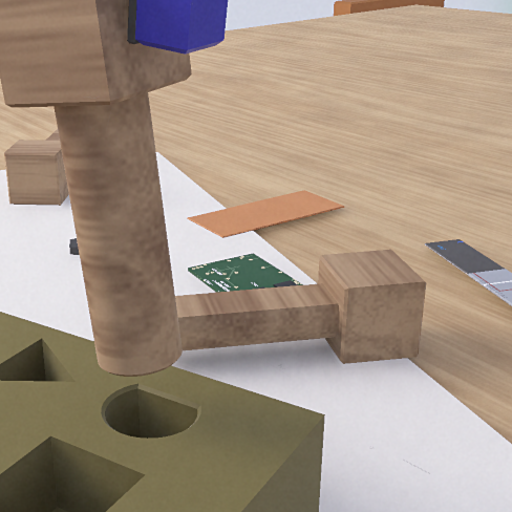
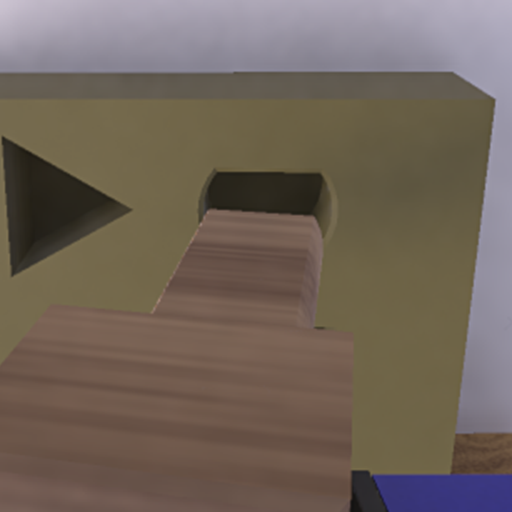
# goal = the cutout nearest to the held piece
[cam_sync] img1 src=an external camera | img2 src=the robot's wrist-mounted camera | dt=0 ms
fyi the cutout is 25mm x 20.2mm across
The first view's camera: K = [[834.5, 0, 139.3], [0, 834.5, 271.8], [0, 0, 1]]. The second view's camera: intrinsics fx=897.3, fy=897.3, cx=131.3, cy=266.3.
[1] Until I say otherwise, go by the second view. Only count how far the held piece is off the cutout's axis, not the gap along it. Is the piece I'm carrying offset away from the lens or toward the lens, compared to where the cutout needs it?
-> It's offset away from the lens.

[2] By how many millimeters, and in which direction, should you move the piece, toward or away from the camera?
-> 1.3 mm toward the camera
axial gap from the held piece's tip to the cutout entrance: 0.0157 m
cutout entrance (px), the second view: (267, 211)
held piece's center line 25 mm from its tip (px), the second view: (243, 296)
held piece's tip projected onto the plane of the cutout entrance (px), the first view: (142, 409)
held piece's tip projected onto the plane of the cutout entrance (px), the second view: (257, 219)
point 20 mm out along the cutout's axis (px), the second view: (270, 245)

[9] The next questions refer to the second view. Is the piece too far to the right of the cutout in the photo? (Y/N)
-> N

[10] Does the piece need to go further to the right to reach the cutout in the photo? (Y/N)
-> Y
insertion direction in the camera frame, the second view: [0.11, -0.35, 0.93]

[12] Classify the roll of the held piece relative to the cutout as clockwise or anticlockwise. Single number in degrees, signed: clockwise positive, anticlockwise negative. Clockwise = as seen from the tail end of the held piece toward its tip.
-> 1
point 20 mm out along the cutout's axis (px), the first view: (148, 343)
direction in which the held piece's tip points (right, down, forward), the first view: [0.14, 0.93, 0.33]

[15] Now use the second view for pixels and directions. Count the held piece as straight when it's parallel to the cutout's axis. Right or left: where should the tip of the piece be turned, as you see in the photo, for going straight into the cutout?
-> left

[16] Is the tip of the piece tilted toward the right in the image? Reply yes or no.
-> yes
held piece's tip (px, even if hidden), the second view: (259, 245)
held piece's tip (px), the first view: (140, 358)
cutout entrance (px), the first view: (151, 408)
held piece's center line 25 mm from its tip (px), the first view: (126, 269)
